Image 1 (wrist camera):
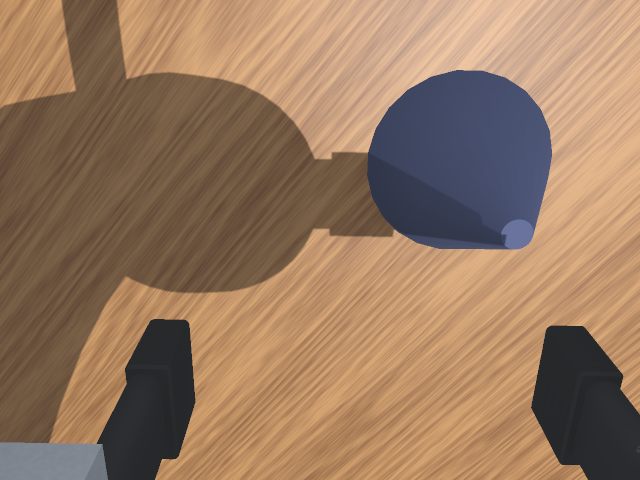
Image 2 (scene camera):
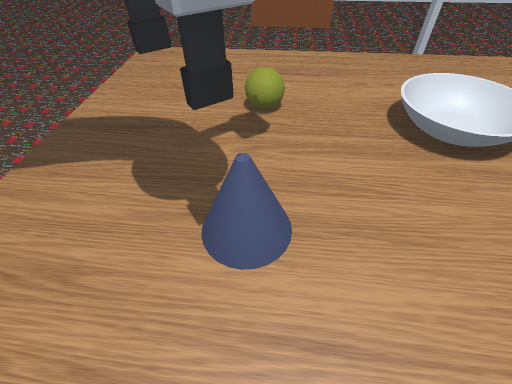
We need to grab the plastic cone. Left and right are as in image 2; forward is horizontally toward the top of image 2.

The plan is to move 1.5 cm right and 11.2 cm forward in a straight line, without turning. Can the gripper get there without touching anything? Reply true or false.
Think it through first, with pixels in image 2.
Path of the gripper's tip: [178, 71] to [224, 10]
Height above the table: 10.1 cm to 10.1 cm
Nothing is in the way.
Answer: true
